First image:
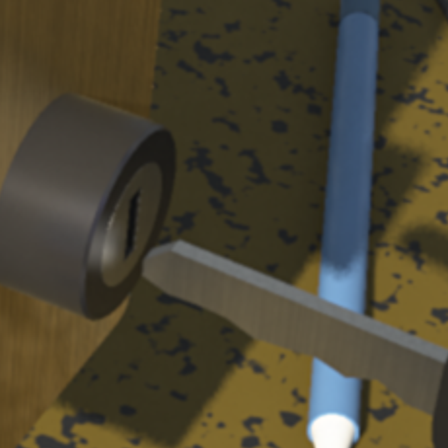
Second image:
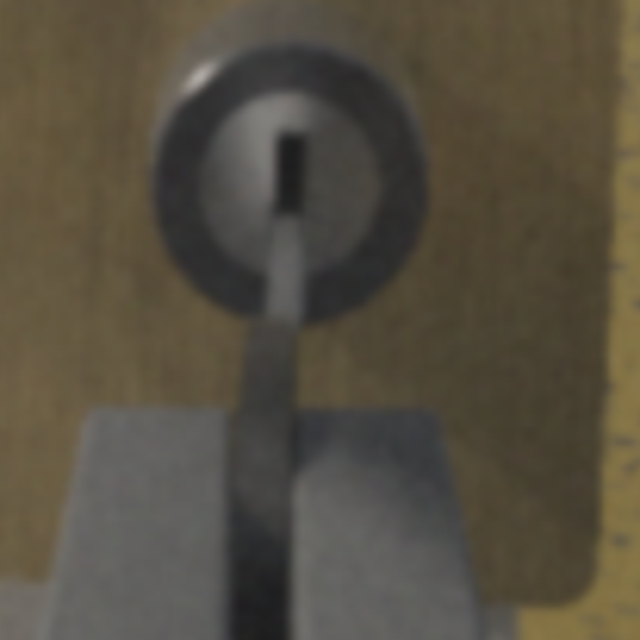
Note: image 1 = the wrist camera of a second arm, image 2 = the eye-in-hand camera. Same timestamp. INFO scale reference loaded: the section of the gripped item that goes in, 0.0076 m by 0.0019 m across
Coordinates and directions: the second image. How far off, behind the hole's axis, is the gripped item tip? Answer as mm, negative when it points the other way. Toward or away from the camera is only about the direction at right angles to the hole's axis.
4
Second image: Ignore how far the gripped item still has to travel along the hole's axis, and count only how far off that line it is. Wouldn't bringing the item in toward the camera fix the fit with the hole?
Yes
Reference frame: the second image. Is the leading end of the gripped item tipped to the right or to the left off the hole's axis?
right
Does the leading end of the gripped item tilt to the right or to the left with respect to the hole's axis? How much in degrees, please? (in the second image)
2° right
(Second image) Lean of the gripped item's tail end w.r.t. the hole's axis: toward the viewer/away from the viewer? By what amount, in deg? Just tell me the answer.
0°
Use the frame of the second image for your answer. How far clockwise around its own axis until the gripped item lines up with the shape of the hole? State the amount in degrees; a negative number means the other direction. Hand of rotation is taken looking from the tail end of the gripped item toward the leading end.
3
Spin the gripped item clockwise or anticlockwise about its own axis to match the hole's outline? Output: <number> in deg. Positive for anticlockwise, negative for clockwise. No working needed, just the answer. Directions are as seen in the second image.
-3
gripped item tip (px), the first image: (147,262)
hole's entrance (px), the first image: (132,224)
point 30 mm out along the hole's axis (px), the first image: (402,326)
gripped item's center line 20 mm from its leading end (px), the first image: (320,333)
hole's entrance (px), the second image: (289,185)
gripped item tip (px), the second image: (289,253)
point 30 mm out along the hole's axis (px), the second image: (297,364)
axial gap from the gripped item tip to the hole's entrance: 2 mm
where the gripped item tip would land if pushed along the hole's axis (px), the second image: (288,242)
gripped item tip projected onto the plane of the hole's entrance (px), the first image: (129,255)
